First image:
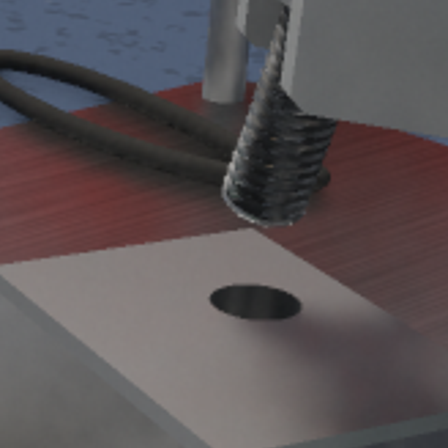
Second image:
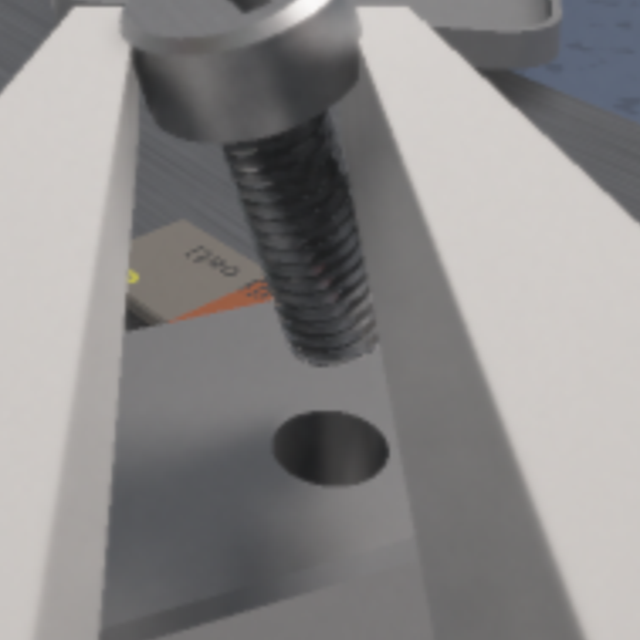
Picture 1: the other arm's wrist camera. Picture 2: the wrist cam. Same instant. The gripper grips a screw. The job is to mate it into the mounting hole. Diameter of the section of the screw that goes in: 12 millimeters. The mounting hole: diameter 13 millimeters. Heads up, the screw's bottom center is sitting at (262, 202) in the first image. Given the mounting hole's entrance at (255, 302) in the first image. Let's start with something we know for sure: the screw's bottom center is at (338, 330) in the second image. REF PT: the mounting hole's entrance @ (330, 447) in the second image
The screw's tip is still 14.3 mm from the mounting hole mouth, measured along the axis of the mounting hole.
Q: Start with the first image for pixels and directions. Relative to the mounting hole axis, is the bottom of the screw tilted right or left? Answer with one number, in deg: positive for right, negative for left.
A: -12
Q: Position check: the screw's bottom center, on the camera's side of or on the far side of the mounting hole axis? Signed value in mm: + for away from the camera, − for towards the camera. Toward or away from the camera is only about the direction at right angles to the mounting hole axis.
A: 0.5
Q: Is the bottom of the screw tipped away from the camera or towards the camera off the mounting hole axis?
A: away
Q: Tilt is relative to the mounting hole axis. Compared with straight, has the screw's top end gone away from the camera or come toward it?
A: Toward
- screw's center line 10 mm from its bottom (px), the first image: (284, 141)
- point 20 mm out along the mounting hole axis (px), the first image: (271, 163)
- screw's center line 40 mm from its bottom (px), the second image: (239, 19)
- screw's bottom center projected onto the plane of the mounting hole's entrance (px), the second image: (335, 444)
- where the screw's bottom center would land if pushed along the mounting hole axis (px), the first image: (251, 300)
